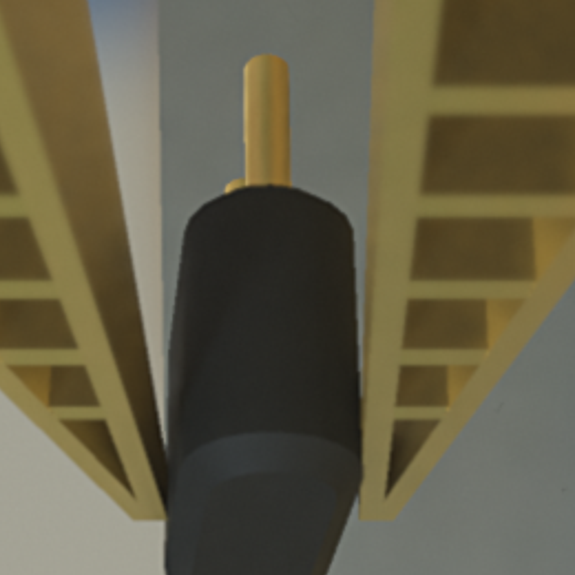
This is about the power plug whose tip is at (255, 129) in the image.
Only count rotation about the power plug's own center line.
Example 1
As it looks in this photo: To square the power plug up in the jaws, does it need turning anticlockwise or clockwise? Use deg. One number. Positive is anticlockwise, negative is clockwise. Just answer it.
+9

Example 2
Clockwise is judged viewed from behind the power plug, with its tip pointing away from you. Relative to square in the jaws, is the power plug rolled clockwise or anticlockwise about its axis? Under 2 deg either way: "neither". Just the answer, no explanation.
Clockwise

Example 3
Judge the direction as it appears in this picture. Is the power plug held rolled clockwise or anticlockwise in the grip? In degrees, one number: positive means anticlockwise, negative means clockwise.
-9

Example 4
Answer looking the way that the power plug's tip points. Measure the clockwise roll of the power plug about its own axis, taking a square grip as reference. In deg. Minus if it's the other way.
+9
